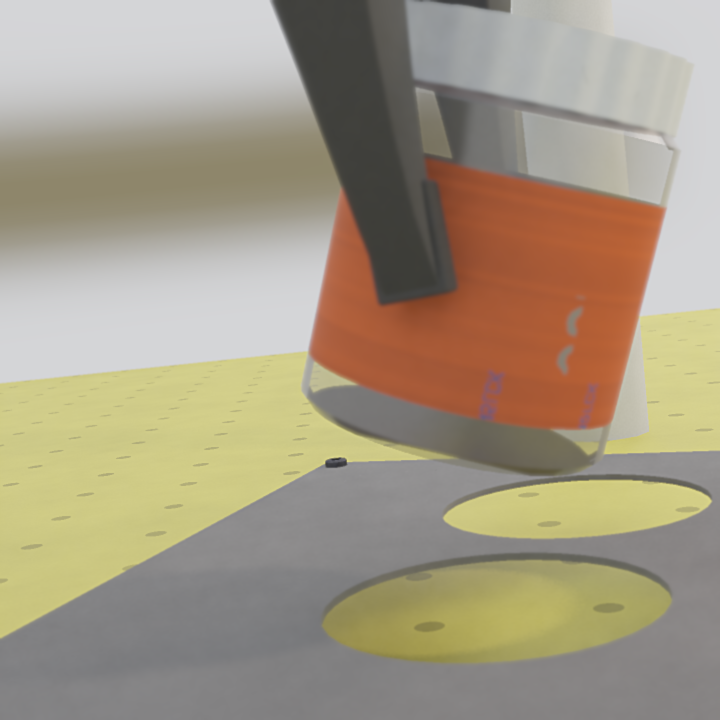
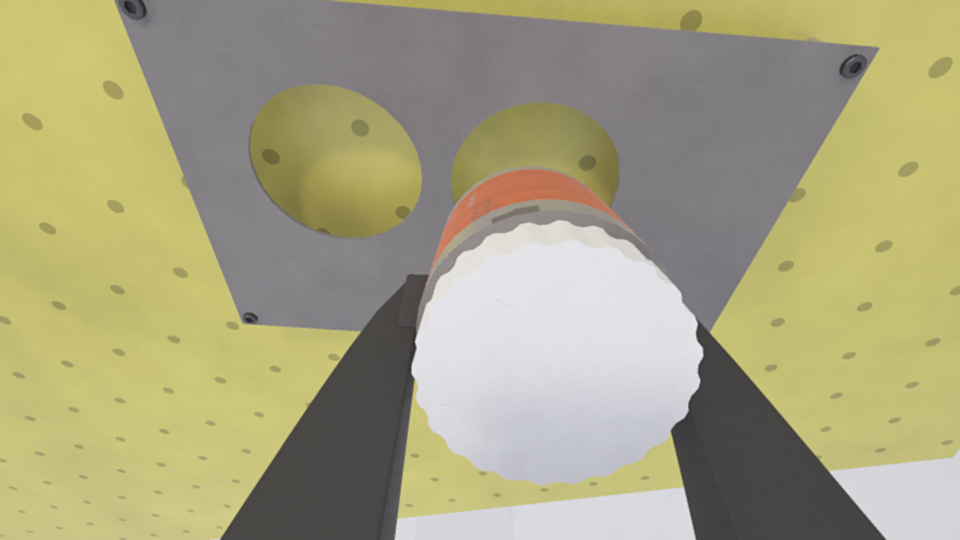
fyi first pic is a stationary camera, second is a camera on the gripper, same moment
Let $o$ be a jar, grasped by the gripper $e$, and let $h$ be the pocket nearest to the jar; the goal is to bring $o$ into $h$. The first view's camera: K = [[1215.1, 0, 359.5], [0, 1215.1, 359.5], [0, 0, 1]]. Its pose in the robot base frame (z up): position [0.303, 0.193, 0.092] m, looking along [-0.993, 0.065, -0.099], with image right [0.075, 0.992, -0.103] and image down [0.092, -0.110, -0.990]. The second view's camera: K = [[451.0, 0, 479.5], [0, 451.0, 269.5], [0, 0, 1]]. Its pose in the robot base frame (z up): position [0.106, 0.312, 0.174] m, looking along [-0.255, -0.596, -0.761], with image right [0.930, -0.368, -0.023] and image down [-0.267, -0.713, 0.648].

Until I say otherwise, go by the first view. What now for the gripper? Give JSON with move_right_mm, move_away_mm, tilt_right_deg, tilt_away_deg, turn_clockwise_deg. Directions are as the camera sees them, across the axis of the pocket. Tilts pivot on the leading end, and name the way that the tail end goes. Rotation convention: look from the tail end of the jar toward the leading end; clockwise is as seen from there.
{"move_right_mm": 5.0, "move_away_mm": -5.5, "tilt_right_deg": -18, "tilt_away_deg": 4, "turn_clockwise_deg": 0}
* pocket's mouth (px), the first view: (493, 600)
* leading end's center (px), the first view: (449, 426)
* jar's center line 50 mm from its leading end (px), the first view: (511, 155)
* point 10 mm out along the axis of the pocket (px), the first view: (488, 546)
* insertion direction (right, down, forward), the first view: [0.10, 0.99, 0.10]
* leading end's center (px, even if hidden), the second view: (526, 250)
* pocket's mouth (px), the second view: (534, 186)
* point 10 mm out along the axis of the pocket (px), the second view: (536, 200)
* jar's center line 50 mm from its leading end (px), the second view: (543, 323)
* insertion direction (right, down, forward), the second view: [0.02, -0.65, 0.76]
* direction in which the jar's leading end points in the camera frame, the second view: [0.02, -0.37, 0.93]
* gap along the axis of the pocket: 32 mm
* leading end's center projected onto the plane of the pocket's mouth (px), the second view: (522, 200)
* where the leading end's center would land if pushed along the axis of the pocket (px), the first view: (465, 593)
